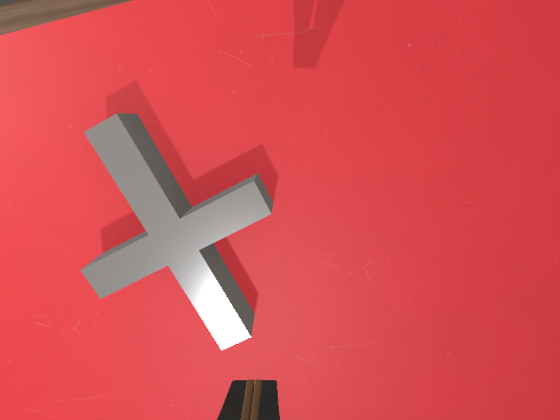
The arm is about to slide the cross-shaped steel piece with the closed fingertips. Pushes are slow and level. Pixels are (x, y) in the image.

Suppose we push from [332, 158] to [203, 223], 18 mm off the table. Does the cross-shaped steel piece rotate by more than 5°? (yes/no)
no

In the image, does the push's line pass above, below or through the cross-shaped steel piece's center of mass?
Through it

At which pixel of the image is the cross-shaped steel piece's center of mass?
[180, 235]
